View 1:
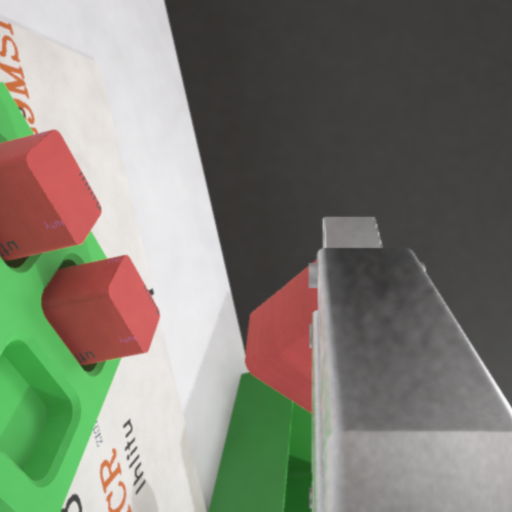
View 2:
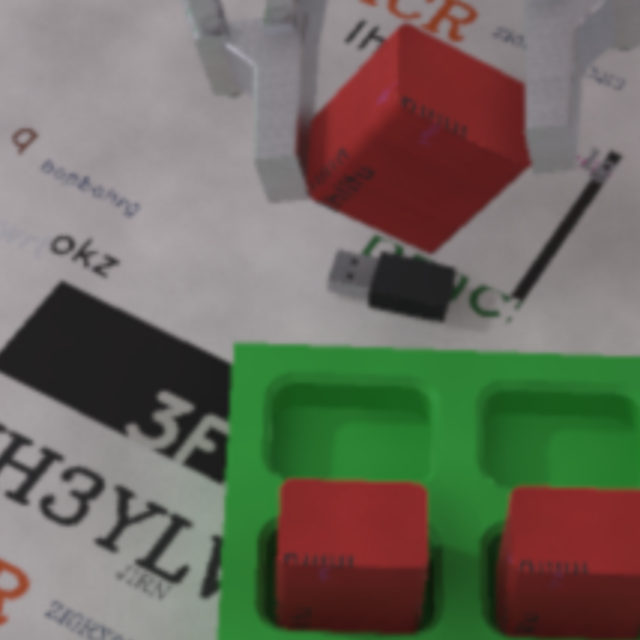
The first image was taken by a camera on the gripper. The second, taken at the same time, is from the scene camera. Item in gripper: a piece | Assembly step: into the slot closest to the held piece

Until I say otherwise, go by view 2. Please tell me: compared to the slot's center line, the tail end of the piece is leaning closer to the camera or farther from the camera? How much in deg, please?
1 deg closer
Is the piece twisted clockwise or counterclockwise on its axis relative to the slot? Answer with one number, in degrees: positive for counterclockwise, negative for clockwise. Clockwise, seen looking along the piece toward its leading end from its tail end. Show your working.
Across its leading end, its midline runs from [305, 154] to [438, 217]
Matched to the slot, that would run from [305, 156] to [438, 215]
So it's rolled about 1° clockwise
Answer: -1
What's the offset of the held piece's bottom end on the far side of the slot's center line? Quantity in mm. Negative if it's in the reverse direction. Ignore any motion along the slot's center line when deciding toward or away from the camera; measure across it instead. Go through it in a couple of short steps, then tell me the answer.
View 2: leading end at [373, 186], slot at [352, 427]
View 1: leading end at [291, 366], slot at [34, 408]
Let g be the gap along the axis, d the offset away from view 2's camera, and s the offset to the right in view 2
s ≈ 1.2 mm
In view 2 it looks 51.7 mm out along the axis: 0.58 g + 0.81 d = 51.7
In view 1 it looks 65.0 mm out along the axis: 0.79 g - 0.43 d - 0.44 s = 65.0
Solving: g = 84.7 mm, d = 3.2 mm
Answer: 3.2
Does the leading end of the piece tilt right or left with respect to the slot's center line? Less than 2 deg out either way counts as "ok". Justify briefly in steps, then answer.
Leading end at [373, 186]
30 mm back along its center line: [454, 106]
If it were straight, that would be at [380, 85]
The difference has a component of 75.7 px right
At about 4.93 px/mm, that's 75.7 / 4.93 = 15.4 mm
Its tail end leans asin(15.4 / 30) = 31° that way, so its leading end points left
Answer: Left
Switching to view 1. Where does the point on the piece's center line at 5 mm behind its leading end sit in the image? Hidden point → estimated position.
[303, 357]
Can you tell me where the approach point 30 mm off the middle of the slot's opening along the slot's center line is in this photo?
[121, 392]
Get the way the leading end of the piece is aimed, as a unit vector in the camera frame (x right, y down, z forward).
[-0.71, 0.61, 0.35]
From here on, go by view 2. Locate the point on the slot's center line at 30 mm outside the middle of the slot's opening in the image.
[357, 353]
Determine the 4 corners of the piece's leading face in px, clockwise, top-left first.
[309, 113], [439, 176], [437, 259], [302, 197]
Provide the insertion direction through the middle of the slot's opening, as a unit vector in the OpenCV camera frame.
[-0.06, 0.55, 0.83]
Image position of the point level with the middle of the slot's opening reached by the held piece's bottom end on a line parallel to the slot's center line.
[357, 419]
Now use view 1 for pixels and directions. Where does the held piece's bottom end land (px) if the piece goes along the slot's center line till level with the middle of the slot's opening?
[27, 413]
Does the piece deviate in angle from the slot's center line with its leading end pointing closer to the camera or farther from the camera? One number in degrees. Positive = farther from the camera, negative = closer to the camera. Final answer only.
23
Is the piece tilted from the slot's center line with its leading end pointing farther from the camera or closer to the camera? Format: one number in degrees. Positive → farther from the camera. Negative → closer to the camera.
23
